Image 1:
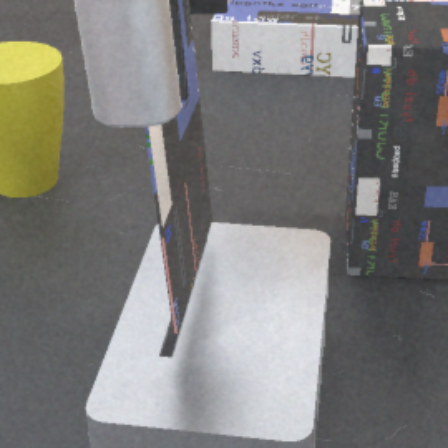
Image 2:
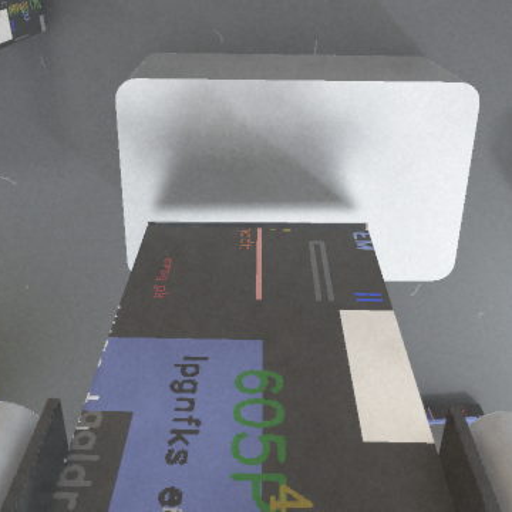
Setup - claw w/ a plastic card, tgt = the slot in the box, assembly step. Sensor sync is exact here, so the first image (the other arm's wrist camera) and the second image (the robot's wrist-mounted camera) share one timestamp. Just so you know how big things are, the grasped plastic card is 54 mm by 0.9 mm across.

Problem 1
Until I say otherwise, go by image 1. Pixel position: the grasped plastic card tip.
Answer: (195, 272)
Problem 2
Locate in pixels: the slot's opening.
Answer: (186, 288)
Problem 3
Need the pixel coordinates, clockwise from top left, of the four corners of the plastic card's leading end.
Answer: (208, 223), (211, 223), (178, 330), (174, 330)
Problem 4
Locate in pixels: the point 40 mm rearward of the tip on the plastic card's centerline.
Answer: (179, 140)
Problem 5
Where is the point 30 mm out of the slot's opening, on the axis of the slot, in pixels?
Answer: (182, 196)
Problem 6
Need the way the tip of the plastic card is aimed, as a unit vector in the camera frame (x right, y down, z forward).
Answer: [0.09, 0.87, 0.49]
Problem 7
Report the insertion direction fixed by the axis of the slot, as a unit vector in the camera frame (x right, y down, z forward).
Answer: [0.01, 0.85, 0.53]
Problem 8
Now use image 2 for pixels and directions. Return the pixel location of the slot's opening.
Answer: (257, 228)
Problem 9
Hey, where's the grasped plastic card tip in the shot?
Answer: (257, 229)
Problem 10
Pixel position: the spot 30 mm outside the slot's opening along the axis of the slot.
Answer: (260, 292)
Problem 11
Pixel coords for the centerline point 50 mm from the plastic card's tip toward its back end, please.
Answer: (254, 382)
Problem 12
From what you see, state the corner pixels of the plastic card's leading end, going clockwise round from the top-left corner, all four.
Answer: (152, 226), (362, 230), (362, 233), (153, 229)
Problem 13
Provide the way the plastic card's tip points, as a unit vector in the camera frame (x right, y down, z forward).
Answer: [0.01, -0.44, 0.90]
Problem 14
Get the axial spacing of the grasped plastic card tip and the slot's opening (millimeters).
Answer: 5.7 mm
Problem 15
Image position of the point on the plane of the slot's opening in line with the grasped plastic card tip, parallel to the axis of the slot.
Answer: (257, 219)
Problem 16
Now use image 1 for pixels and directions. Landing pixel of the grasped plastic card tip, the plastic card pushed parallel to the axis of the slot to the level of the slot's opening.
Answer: (195, 288)
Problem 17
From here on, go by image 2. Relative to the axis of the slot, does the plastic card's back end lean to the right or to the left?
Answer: Left
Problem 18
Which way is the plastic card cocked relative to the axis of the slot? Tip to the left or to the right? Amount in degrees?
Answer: Right, 2°
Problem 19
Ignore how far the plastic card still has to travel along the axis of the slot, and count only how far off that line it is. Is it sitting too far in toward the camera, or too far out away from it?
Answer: Too far in toward the camera
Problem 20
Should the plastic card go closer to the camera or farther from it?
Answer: Farther
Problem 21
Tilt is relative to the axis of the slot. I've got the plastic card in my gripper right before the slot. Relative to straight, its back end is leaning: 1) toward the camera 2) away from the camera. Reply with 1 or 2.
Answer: 2
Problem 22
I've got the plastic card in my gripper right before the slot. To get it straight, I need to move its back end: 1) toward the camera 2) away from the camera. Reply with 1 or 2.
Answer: 1
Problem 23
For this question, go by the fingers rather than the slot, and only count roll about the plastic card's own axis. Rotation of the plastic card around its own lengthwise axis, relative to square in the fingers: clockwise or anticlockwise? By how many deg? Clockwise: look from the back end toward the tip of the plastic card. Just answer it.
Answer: 0°
